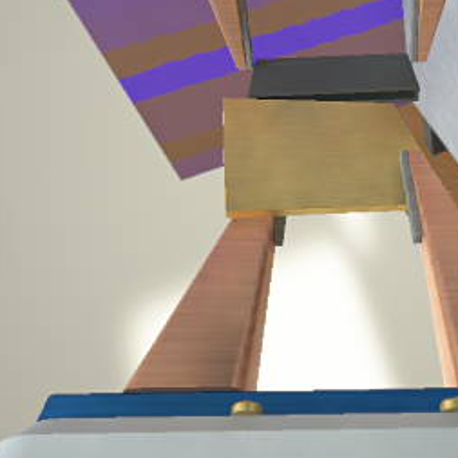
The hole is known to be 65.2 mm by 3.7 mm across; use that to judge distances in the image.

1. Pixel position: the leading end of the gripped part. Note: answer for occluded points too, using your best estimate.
(312, 103)
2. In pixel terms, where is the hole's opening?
(334, 97)
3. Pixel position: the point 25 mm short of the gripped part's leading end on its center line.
(324, 143)
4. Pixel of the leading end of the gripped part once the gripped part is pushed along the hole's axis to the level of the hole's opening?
(312, 88)
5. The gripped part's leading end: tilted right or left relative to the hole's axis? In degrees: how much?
10° left
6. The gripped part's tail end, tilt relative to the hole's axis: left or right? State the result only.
right
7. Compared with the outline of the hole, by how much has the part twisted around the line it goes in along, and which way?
Clockwise, 11°.
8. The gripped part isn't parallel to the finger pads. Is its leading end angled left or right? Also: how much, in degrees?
13° left
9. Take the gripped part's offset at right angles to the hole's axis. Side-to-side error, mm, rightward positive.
-9 mm
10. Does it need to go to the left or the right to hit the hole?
right
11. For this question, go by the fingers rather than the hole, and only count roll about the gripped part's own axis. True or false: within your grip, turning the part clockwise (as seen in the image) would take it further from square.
True
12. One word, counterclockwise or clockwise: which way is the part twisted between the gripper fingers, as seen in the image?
clockwise
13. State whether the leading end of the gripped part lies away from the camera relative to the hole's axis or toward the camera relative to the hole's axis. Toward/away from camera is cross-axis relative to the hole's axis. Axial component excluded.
toward
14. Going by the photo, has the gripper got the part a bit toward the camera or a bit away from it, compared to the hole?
A bit toward the camera, 5 mm.
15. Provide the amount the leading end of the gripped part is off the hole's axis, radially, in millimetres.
10
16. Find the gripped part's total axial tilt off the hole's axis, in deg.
10
